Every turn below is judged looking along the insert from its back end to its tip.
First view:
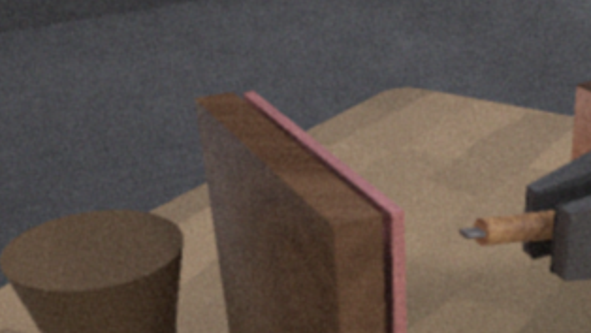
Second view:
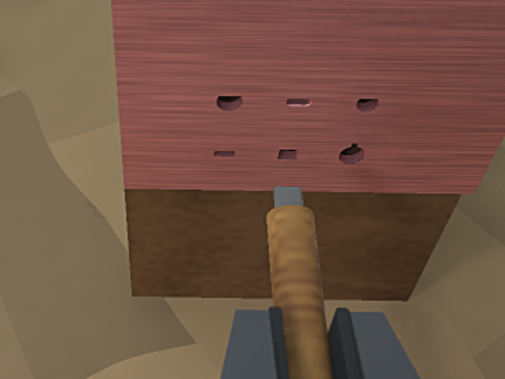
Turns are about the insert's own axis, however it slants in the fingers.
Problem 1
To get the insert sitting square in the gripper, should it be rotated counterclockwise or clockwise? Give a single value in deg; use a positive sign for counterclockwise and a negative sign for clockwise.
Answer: 0
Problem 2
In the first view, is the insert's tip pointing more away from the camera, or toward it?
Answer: Toward
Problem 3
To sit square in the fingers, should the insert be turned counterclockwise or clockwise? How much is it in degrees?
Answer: 0°
